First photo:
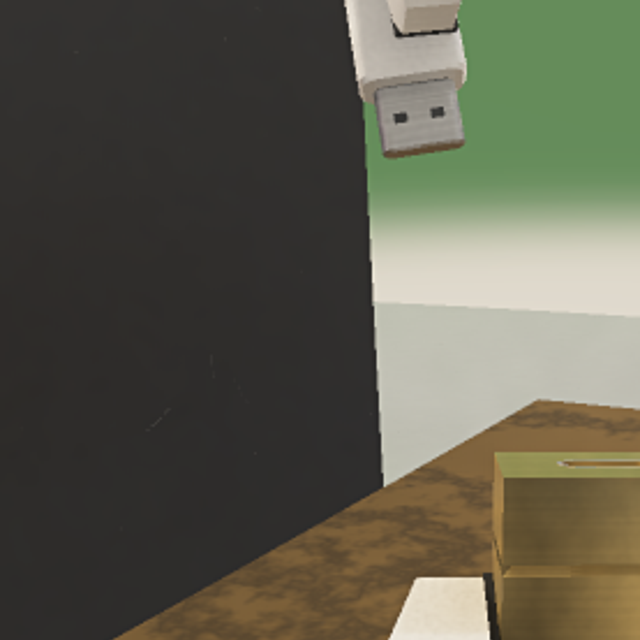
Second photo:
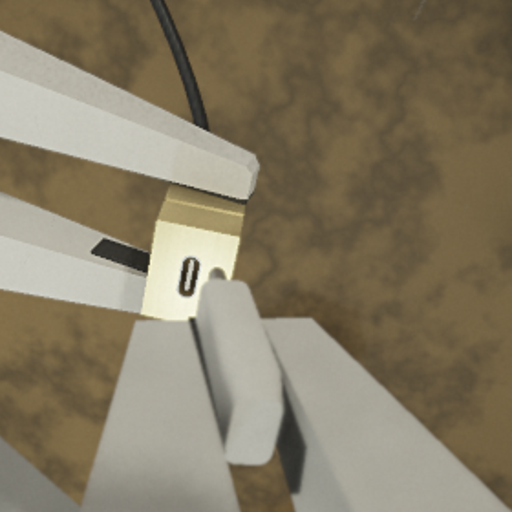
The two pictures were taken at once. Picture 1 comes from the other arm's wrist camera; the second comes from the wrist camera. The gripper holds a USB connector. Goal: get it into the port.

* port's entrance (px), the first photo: (607, 463)
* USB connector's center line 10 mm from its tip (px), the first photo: (409, 59)
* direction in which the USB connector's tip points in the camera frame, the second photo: [0.00, -0.29, 0.96]
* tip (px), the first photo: (424, 150)
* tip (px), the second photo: (213, 292)
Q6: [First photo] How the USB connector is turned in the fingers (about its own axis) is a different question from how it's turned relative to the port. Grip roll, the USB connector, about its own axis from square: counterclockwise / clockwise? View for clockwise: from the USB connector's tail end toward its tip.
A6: clockwise
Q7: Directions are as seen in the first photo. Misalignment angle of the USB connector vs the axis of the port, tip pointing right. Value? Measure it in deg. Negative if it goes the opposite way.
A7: 10.1
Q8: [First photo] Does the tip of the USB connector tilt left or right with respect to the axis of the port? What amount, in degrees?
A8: right, 10.1 degrees
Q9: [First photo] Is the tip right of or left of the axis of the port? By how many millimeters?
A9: left, 17.9 mm
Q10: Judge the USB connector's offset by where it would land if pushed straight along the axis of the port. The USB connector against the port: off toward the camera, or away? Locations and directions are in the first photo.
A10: away
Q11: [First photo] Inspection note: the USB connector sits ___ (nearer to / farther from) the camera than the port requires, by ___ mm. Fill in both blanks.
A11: Farther from, 3.8 mm
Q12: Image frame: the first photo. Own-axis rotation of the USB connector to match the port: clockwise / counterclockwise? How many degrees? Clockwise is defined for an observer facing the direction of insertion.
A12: clockwise, 1.1 degrees
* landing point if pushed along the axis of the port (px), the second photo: (233, 200)
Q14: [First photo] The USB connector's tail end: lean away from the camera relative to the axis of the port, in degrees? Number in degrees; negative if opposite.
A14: 11.8
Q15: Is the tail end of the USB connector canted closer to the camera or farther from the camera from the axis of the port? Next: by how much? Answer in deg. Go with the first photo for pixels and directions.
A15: farther, 11.8 degrees
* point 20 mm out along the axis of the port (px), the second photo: (171, 339)
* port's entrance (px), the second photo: (188, 277)
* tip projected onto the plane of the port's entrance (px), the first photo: (424, 455)
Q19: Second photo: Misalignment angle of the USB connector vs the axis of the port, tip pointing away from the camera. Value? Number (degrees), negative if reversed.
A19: 9.9
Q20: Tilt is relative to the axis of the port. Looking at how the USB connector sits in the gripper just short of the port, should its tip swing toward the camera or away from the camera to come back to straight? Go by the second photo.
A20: Its tip should swing 9.9° toward the camera.
